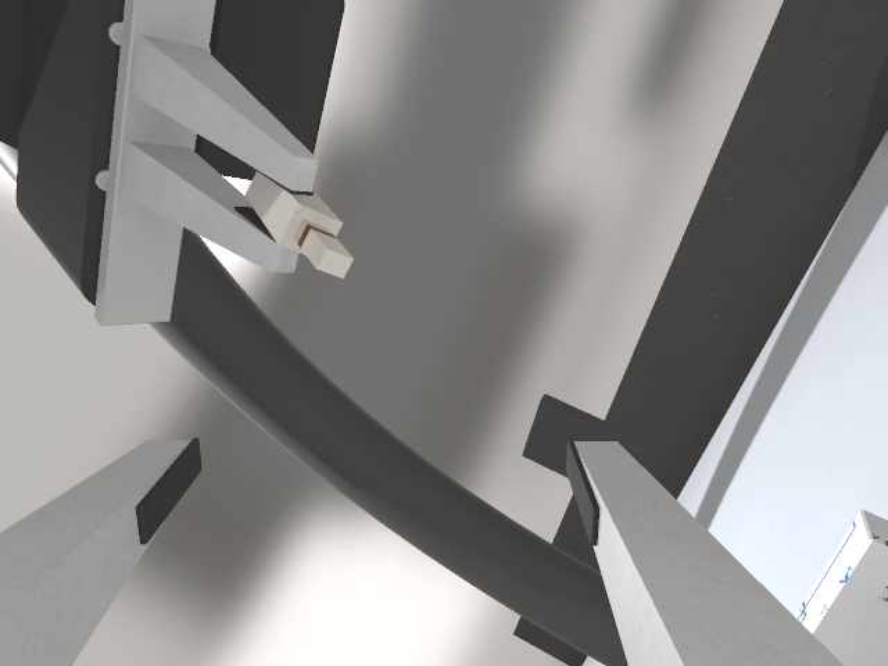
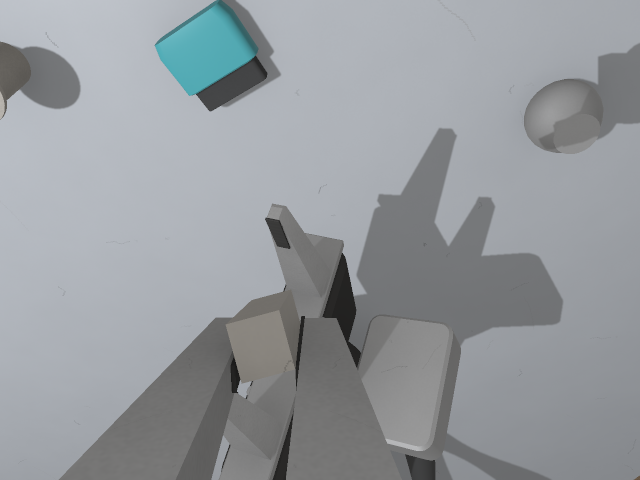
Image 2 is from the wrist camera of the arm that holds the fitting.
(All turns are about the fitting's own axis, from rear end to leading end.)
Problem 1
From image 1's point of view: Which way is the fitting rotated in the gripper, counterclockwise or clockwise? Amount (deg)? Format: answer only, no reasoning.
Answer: Clockwise, 15°
